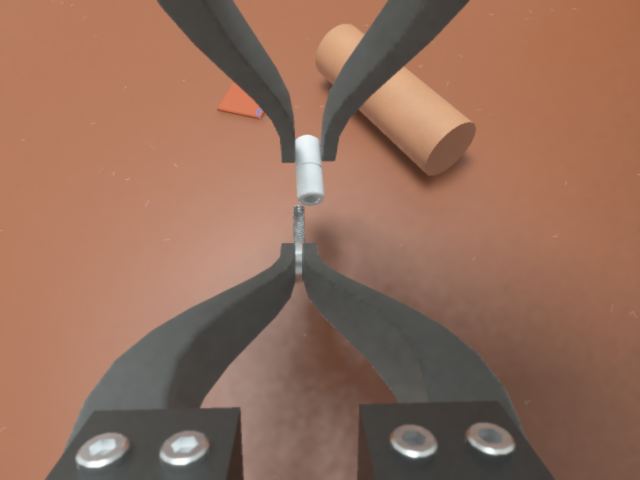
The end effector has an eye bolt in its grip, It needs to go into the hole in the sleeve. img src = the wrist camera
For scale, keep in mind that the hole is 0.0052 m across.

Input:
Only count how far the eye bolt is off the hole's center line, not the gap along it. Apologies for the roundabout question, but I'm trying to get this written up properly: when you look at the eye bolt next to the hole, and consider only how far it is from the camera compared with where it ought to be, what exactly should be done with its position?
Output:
Move it closer to the camera

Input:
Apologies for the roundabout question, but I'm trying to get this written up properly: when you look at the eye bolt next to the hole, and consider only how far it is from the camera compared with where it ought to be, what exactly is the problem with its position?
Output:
It's too far from the camera

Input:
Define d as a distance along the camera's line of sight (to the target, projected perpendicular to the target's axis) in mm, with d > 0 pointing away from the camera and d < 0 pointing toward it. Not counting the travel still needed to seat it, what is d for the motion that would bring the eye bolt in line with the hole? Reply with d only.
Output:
-4.4

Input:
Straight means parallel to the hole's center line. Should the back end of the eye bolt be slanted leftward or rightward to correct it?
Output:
It should be slanted rightward.

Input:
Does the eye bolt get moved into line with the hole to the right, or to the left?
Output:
right

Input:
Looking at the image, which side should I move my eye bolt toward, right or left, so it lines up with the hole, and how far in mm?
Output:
Right, 4.4 mm

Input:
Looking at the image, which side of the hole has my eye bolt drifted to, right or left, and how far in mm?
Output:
Left, 4.4 mm
